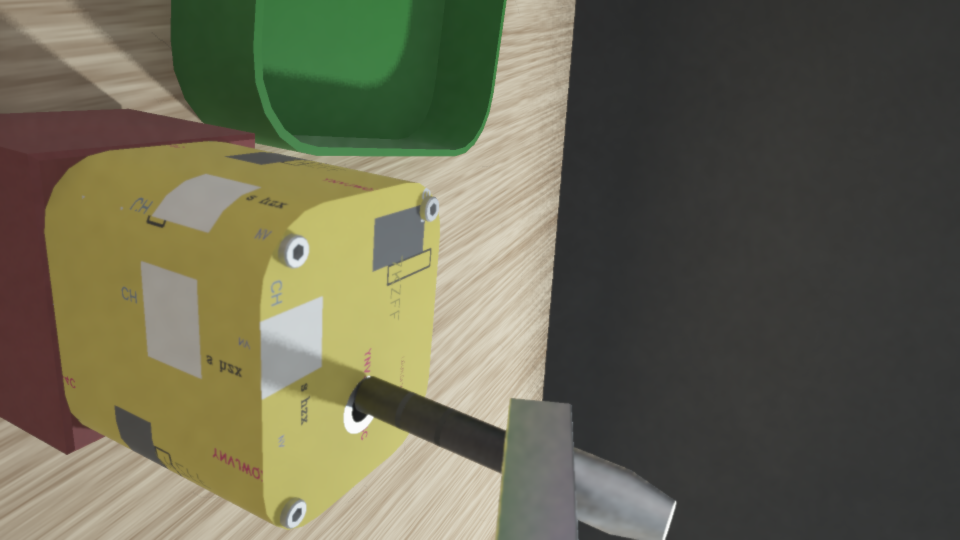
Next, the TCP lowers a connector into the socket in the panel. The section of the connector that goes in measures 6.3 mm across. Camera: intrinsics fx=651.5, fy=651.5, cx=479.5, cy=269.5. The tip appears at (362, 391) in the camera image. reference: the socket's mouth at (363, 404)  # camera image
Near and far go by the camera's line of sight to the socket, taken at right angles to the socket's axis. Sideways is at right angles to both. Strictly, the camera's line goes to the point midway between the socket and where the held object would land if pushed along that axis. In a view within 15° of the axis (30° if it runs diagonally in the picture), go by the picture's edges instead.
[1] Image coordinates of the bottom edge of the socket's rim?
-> (355, 422)

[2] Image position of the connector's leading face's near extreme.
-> (356, 389)

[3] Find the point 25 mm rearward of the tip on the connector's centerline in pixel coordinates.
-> (491, 446)

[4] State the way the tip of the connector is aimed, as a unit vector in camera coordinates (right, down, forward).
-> [-0.88, -0.27, 0.40]

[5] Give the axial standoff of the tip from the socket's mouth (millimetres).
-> 0.2

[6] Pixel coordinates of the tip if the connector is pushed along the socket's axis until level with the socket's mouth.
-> (361, 391)

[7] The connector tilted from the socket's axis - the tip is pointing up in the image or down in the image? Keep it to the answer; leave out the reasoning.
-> up

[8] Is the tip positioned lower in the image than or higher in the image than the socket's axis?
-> higher

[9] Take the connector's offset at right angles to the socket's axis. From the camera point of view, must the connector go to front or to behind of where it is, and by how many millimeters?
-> To behind, 2.3 mm

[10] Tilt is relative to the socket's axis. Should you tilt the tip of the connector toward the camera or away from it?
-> away

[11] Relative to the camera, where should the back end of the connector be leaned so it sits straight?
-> Toward the camera
